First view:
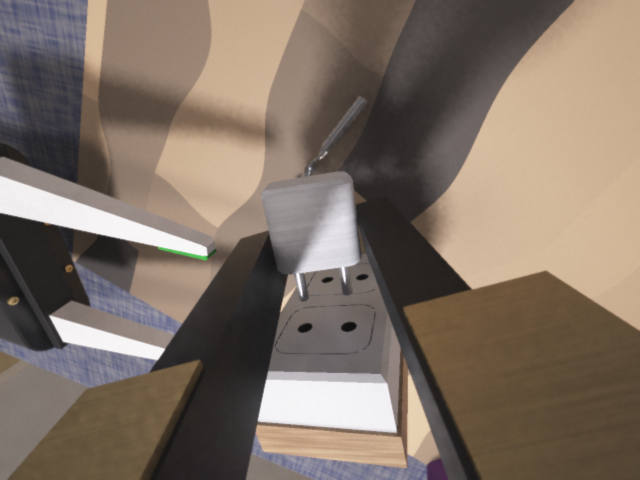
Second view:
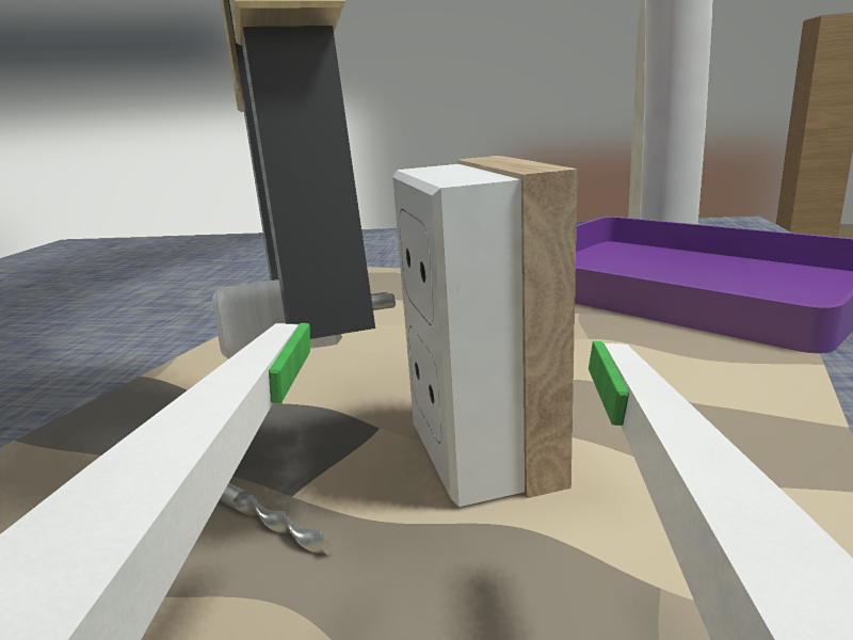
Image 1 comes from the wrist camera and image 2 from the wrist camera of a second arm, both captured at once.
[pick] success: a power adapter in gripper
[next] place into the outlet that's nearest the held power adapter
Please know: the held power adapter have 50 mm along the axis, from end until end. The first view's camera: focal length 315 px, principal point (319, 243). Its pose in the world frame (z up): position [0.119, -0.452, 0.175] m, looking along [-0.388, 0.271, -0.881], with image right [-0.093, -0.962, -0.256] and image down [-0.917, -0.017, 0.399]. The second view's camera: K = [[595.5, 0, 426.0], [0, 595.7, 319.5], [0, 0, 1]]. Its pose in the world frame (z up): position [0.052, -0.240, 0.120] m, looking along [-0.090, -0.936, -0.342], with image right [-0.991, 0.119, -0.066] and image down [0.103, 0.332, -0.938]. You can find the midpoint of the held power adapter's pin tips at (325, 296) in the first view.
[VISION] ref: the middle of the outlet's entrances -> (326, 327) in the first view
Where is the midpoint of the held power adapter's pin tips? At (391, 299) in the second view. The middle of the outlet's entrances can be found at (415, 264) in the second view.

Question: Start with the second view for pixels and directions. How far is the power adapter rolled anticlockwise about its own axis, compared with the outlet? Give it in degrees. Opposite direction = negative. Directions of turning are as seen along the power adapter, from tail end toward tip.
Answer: 15
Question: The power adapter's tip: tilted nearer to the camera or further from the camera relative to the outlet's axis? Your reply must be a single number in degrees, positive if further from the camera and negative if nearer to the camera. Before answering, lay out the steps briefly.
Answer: If it were straight, the power adapter would be seen about 80° from end-on
It's seen about 85° from end-on
Its tail end leans 85 - 80 = 5° further from the camera, so its tip points nearer to the camera
=> -5
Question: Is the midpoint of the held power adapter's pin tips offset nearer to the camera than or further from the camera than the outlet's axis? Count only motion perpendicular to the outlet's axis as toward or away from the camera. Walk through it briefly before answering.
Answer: The second view: tip at (391, 299), outlet at (415, 264)
The first view: tip at (325, 296), outlet at (326, 327)
Let g be the gap along the axis, d the offset away from the second view's camera, and s the offset downward in the second view
s ≈ 9.7 mm
In the second view it looks 8.8 mm out along the axis: 0.98 g + 0.21 d - 0.01 s = 8.8
In the first view it looks 3.2 mm across the axis (right is positive): 0.99 d + 0.11 s = 3.2
Solving: g = 8.6 mm, d = 2.2 mm
=> further
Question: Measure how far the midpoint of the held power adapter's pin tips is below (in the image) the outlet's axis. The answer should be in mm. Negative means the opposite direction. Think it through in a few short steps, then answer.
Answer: Tip at (391, 299), outlet at (415, 264)
Gap along the axis ≈ 8.6 mm
Pushed straight in, it lands at (418, 295)
Its miss has a component of 30.8 px toward the bottom of the picture
Scale that way ≈ 3.19 px/mm
Offset = 30.8 / 3.19 = 9.7 mm
=> 9.7
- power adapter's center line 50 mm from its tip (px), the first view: (306, 181)
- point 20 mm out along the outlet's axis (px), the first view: (315, 285)
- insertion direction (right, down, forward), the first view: [0.23, 0.91, 0.35]
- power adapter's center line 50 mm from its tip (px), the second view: (227, 321)
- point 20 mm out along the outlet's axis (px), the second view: (351, 273)
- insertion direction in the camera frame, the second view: [0.96, -0.15, 0.22]
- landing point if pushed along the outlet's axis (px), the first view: (330, 313)
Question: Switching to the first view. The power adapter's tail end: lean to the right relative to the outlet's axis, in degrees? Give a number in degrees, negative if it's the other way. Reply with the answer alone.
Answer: 4
